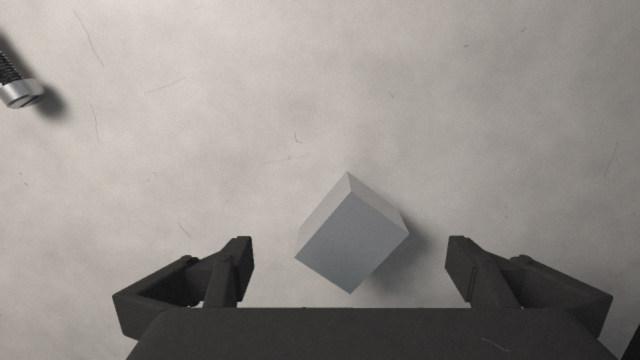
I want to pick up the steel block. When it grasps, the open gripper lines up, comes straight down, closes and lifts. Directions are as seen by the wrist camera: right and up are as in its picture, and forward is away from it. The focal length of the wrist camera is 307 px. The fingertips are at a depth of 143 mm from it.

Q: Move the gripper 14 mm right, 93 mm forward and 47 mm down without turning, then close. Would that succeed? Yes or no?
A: No

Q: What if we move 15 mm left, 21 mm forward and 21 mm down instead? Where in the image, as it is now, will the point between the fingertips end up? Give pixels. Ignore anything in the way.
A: (318, 281)
